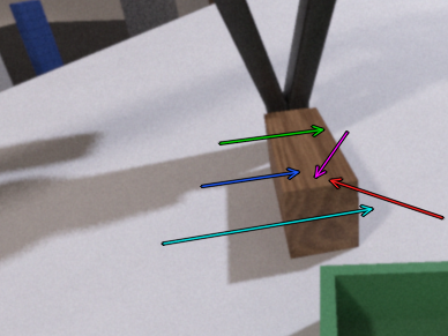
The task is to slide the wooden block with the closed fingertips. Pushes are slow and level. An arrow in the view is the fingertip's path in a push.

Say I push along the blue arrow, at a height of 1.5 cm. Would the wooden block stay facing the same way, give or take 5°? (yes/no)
yes
